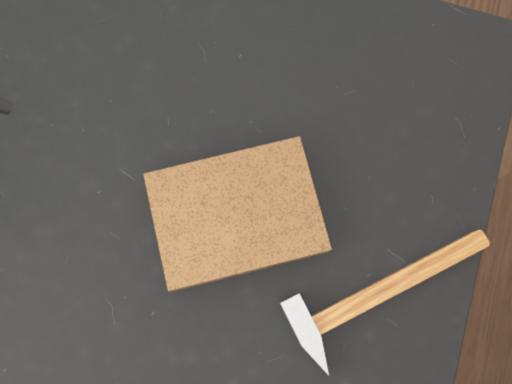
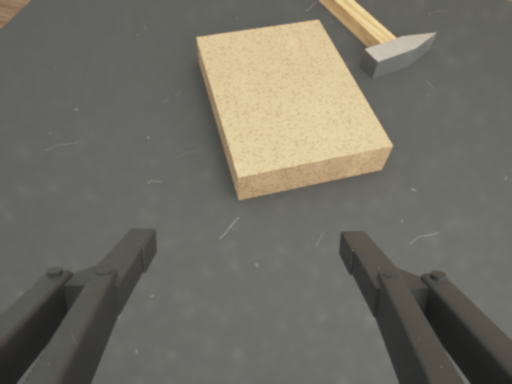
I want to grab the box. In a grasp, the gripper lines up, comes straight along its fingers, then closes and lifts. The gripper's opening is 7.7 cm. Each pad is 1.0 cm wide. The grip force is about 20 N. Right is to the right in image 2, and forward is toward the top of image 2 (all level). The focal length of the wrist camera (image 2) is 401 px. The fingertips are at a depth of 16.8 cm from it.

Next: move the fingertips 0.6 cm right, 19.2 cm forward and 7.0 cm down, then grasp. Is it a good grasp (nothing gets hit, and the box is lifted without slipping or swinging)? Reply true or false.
false

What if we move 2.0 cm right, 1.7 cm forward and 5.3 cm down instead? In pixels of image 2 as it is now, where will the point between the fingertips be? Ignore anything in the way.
(284, 257)

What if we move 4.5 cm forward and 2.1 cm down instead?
(249, 182)
